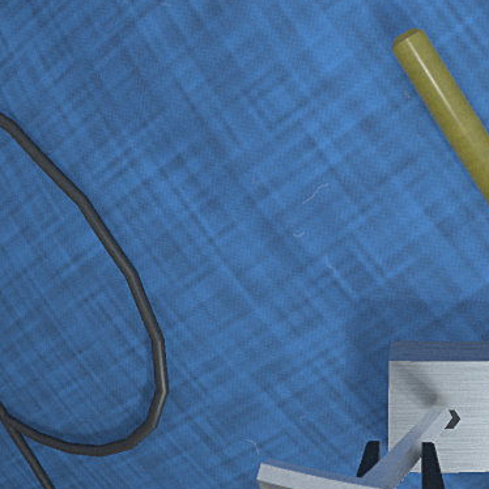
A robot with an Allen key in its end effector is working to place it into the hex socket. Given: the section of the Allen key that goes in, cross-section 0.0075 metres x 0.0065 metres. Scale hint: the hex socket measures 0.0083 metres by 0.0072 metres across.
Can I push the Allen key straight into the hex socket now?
No. Tilt the Allen key's rear end 14° to the right and 16° further from the camera, pivoting on its tip. Move the Allen key 1.9 mm to the right and 3.4 mm further from the camera. Then guide it straight in.

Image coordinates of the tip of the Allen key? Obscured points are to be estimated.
(440, 415)

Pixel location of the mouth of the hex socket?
(446, 419)

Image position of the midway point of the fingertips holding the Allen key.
(400, 449)

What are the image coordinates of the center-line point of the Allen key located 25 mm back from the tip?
(418, 441)

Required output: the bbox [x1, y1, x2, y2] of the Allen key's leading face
[429, 406, 450, 424]

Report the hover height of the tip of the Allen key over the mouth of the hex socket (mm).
3.2

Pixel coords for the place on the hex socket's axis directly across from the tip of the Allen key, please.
(447, 424)

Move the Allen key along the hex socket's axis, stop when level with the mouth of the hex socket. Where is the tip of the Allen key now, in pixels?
(439, 410)

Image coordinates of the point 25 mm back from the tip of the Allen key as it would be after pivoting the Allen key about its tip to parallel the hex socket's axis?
(443, 463)
